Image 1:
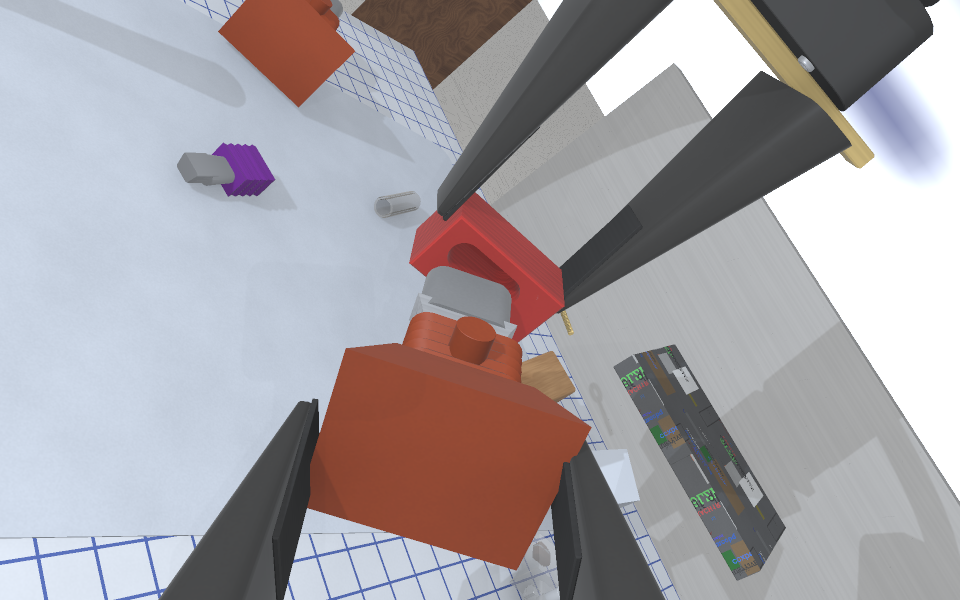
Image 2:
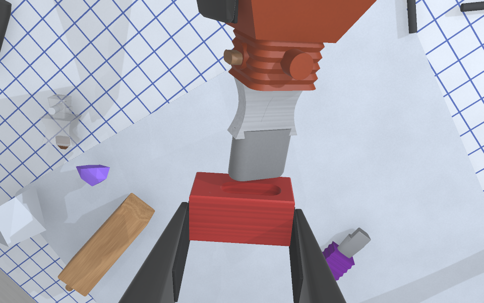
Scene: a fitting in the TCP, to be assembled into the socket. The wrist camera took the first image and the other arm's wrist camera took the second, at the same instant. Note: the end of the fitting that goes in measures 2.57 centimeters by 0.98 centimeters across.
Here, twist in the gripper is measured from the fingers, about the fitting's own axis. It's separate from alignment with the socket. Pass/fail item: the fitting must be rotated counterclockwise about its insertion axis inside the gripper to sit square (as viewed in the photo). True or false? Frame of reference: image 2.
True

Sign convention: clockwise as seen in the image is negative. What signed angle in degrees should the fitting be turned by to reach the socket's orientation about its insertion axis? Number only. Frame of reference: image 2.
-26

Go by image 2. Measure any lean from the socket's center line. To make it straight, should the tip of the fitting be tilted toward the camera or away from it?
The tip should be tilted 2° toward the camera.

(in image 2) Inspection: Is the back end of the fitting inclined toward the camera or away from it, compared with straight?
The back end is inclined 2° toward the camera.

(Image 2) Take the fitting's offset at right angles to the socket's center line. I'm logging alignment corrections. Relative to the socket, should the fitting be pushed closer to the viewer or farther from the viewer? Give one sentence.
It should be pushed closer to the viewer.

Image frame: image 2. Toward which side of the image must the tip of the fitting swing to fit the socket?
Right

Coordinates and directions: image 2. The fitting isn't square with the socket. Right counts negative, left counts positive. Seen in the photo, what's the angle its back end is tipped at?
-4°

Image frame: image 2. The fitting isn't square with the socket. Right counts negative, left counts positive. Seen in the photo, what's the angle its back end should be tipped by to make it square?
4°

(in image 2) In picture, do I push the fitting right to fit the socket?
No
